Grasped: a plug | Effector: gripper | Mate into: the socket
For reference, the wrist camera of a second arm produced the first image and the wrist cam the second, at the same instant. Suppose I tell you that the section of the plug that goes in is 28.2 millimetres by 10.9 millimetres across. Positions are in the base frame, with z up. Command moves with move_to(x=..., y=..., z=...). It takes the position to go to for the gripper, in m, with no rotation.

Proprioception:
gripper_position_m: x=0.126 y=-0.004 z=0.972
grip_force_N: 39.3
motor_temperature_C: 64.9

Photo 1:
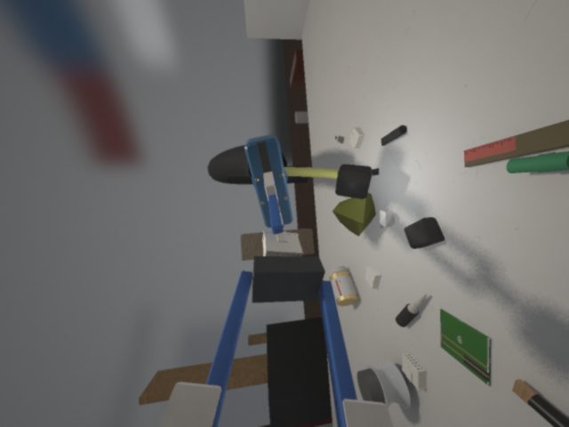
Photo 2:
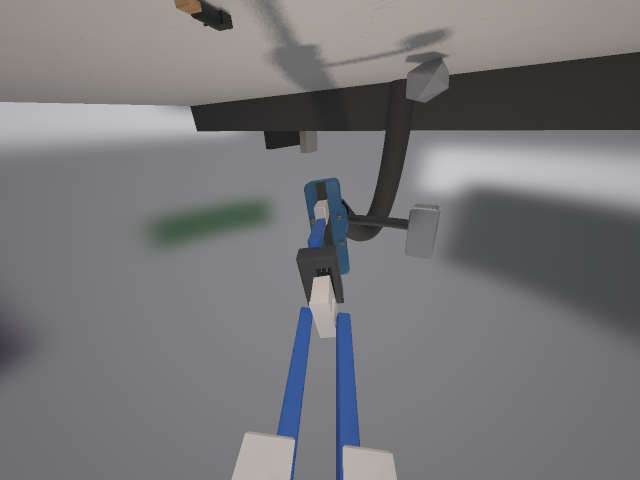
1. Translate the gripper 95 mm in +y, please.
move_to(x=0.126, y=0.091, z=0.972)
